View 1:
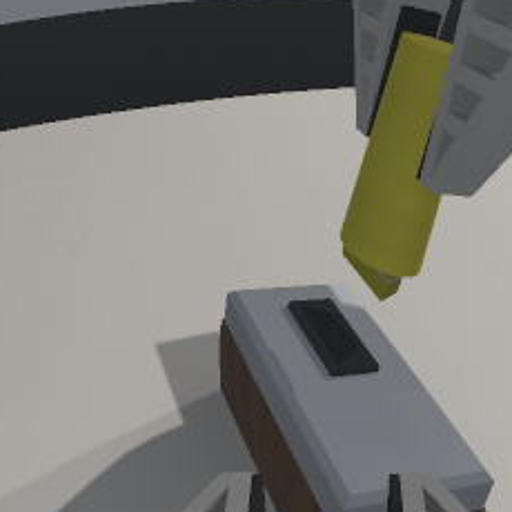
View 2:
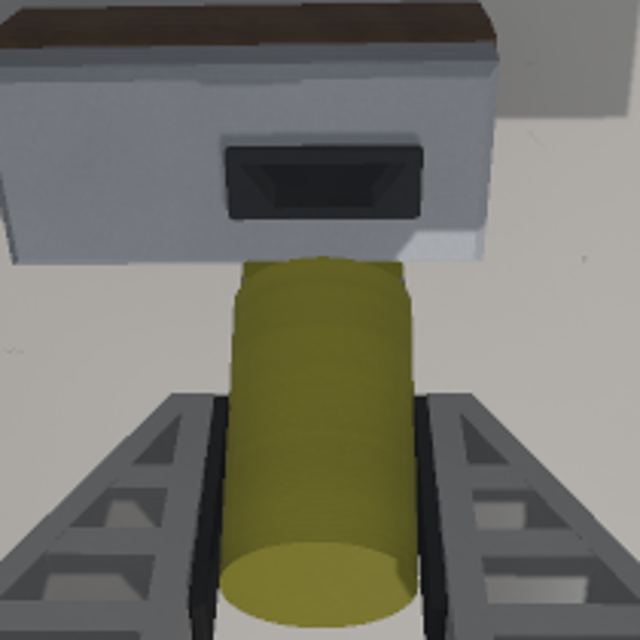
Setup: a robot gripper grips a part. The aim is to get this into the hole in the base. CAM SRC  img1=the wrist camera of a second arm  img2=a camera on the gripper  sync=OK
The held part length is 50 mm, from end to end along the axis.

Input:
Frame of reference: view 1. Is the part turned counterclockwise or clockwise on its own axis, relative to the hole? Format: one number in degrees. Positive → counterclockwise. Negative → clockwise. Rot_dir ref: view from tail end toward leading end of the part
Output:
0

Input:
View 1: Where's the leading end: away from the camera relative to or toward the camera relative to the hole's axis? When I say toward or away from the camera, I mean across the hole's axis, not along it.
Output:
away

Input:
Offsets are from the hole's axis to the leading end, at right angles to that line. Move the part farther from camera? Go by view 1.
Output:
No

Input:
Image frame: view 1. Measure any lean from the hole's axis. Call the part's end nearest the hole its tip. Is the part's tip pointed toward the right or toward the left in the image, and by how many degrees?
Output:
Toward the left, 4°

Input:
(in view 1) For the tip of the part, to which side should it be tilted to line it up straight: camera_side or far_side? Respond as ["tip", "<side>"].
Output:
["tip", "far_side"]

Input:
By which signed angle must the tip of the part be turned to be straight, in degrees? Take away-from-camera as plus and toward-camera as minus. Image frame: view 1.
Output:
+2°

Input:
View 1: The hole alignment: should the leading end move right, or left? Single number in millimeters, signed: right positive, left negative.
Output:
-5.8

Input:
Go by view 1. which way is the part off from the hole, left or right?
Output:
right
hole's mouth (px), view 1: [332, 331]
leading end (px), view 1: [371, 277]
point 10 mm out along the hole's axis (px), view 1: [340, 291]
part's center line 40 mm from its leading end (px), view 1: [426, 94]
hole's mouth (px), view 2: [323, 186]
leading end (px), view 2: [323, 277]
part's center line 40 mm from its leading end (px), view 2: [319, 509]
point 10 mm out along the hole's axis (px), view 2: [323, 221]
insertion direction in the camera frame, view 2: [0.03, -0.56, 0.83]
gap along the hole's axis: 12.9 mm
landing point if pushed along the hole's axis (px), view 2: [323, 228]
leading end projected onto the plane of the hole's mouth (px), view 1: [360, 329]

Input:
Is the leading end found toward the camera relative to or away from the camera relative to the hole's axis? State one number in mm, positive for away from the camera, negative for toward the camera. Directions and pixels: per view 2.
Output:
+6.7

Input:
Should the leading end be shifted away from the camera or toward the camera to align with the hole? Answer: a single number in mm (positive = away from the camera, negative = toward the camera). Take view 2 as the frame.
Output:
-6.7
